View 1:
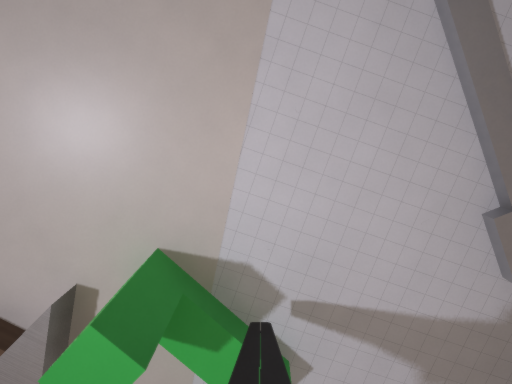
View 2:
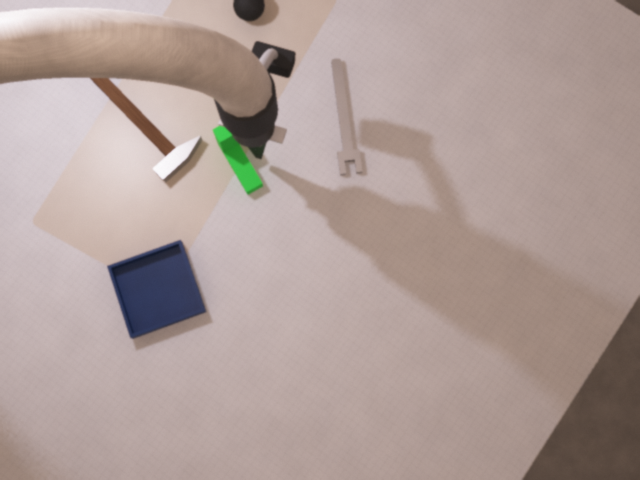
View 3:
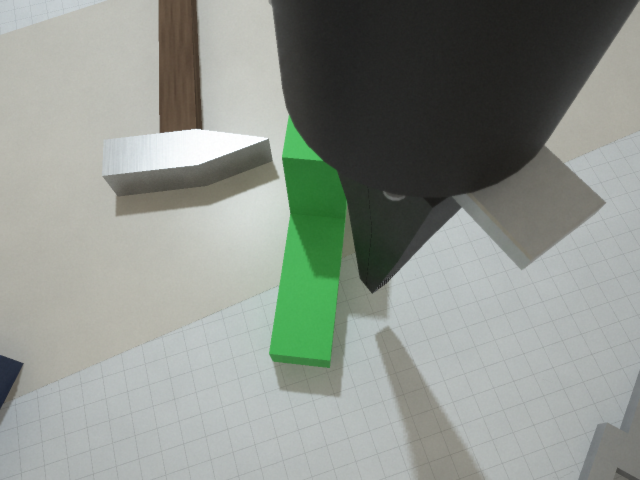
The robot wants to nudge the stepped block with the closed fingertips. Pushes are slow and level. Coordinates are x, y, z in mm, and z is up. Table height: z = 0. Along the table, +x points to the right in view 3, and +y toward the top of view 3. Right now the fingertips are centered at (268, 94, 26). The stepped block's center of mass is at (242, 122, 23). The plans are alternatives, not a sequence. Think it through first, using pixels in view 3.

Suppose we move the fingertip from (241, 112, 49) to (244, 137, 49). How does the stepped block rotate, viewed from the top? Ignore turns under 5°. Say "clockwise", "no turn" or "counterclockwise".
Center of mass: (315, 229)
Path: (311, 223) to (318, 170)
The line of the push goes through the center of mass.
That leaves almost no lever to turn it.
Answer: no turn

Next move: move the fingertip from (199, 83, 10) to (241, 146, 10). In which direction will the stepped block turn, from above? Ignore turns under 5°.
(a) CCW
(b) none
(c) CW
Center of mass: (315, 229)
Path: (221, 318) to (314, 195)
Looking along the push, its line passes 14 mm left of the center of mass.
Pushing on the left turns it clockwise.
Answer: c
